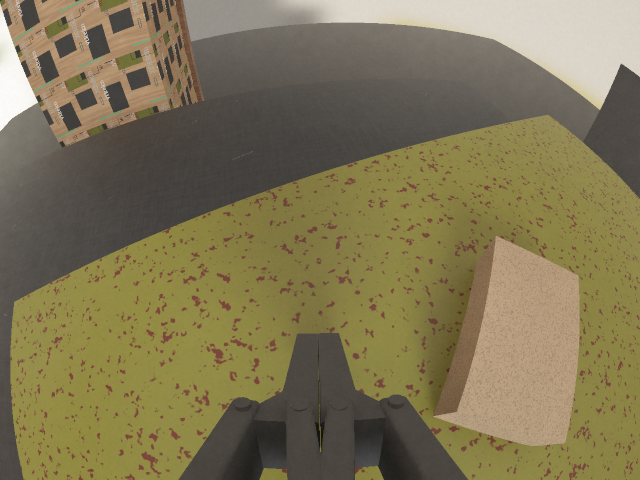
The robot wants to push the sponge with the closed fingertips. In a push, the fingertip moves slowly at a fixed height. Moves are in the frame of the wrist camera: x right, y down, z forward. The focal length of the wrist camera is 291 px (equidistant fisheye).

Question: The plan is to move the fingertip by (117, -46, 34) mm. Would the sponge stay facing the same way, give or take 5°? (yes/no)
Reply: no

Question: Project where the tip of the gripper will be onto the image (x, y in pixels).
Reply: (510, 245)

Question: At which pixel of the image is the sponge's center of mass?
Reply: (521, 341)
